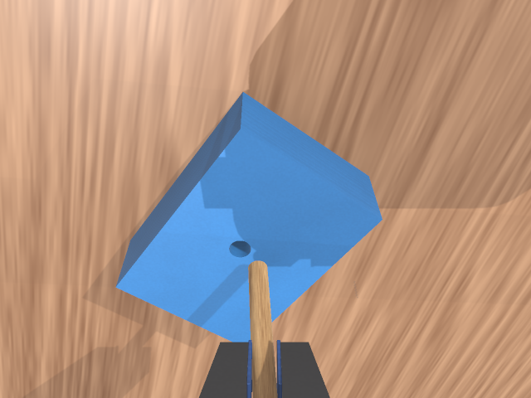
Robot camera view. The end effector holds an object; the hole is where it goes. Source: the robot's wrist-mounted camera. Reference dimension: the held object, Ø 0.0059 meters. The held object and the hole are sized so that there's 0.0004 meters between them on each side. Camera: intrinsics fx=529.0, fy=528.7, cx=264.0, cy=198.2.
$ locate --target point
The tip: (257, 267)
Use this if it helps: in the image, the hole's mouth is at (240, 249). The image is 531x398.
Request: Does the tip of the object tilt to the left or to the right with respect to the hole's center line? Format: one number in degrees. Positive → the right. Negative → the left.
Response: -2
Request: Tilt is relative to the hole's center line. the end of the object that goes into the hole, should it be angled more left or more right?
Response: right
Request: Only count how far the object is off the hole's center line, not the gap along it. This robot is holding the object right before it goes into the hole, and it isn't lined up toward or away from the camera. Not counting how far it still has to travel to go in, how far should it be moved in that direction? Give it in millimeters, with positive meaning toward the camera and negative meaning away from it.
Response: +3 mm
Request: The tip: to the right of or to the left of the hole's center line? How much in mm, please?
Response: 6 mm right
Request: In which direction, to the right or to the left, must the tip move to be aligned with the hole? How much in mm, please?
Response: 6 mm left
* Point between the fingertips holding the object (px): (264, 360)
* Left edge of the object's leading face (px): (248, 267)
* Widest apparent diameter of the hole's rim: 22 px
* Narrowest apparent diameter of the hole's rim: 17 px
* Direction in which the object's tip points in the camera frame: [-0.05, -0.57, 0.82]
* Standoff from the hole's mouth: 5 mm
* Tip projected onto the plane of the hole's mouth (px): (257, 257)
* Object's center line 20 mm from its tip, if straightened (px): (257, 317)
